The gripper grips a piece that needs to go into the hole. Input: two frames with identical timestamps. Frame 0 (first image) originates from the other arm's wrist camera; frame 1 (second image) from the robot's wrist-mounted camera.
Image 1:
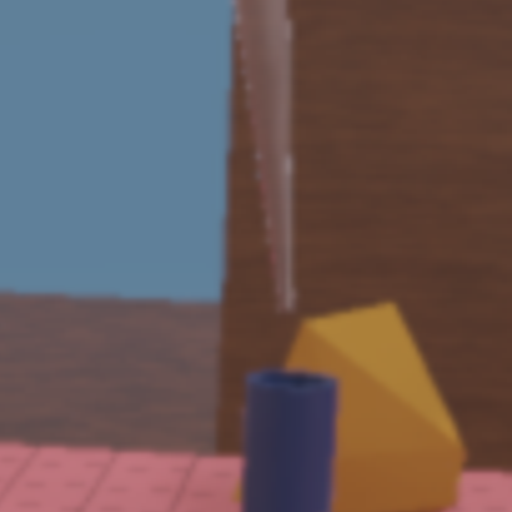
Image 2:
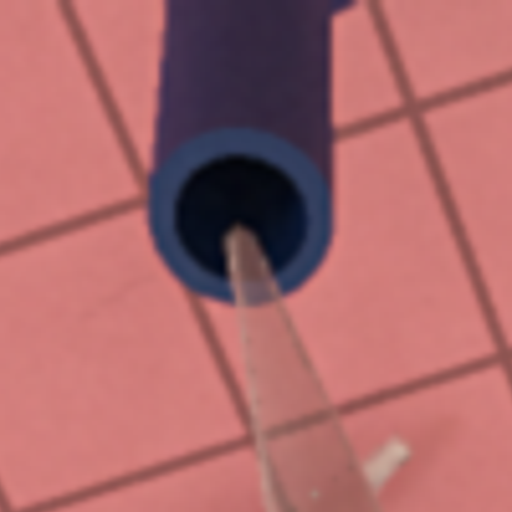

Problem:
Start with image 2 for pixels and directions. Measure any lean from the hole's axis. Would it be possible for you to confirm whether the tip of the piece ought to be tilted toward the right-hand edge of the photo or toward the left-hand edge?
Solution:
It ought to be tilted toward the right-hand edge.
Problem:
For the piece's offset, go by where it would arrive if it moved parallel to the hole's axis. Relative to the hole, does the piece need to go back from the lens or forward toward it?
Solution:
Back from the lens, 2.6 mm.
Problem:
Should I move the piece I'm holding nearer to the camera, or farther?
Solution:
I should move it farther.
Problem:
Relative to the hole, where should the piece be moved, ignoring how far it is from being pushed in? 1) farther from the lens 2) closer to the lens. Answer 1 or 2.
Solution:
1
